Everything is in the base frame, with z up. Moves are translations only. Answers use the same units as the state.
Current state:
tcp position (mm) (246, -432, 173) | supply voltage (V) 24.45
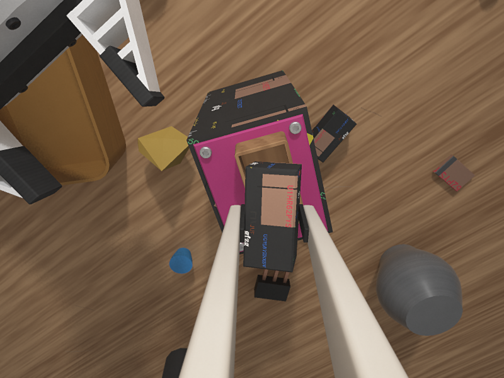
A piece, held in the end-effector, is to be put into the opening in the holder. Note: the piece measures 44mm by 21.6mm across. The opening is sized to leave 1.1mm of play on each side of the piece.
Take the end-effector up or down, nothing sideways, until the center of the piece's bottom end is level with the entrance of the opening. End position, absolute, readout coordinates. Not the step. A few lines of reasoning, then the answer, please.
Now at (246, -432, 173)
Move by (0, 0, -22)
x: 246 + 0 = 246
y: -432 + 0 = -432
z: 173 - 22 = 151
Final answer: (246, -432, 151)
